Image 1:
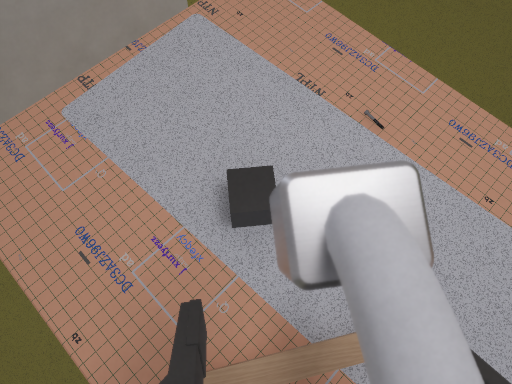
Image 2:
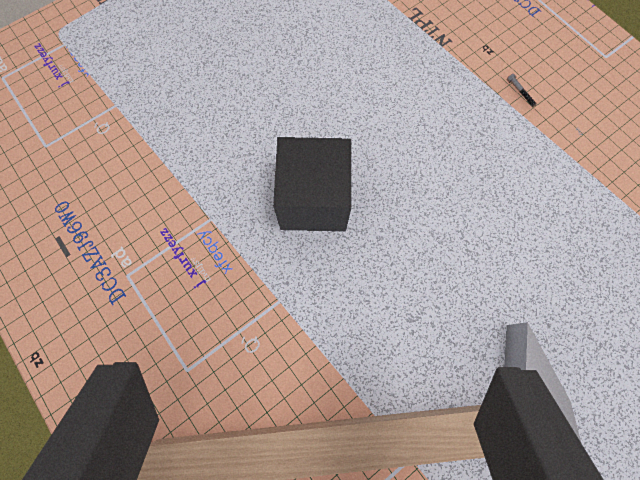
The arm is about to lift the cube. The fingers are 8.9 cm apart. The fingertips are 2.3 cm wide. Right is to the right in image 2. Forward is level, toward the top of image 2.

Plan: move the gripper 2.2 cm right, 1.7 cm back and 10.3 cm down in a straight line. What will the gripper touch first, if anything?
Nothing
